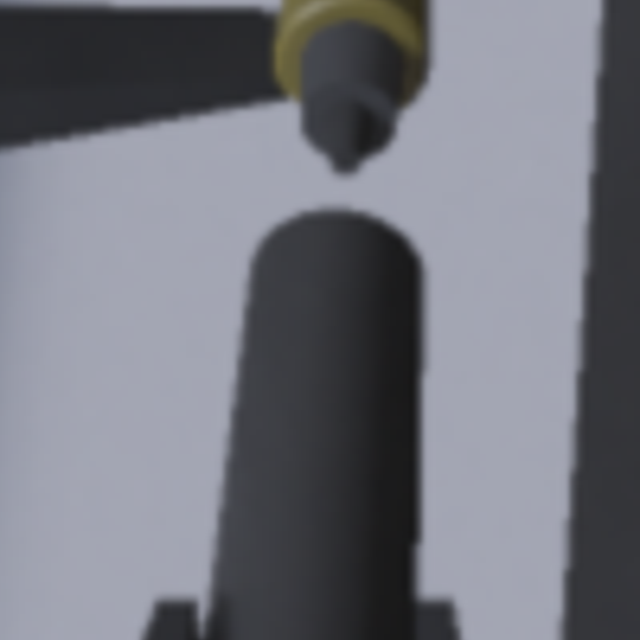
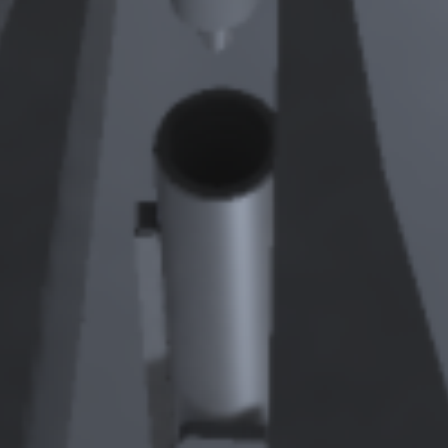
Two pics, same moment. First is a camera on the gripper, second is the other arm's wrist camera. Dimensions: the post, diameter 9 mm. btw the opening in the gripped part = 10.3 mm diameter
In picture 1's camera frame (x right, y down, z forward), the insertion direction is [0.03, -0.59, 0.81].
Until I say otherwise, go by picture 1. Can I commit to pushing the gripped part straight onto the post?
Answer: Yes. It's lined up and straight, so push it straight on.
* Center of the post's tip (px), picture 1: (345, 163)
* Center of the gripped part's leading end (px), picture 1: (337, 276)
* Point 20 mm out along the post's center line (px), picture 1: (334, 323)
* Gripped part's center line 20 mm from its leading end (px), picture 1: (324, 461)
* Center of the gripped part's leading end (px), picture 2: (219, 141)
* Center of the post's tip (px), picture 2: (215, 39)
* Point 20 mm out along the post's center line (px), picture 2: (220, 177)
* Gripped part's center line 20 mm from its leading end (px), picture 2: (223, 266)
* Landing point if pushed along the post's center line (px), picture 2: (215, 39)
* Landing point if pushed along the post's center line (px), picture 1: (345, 163)
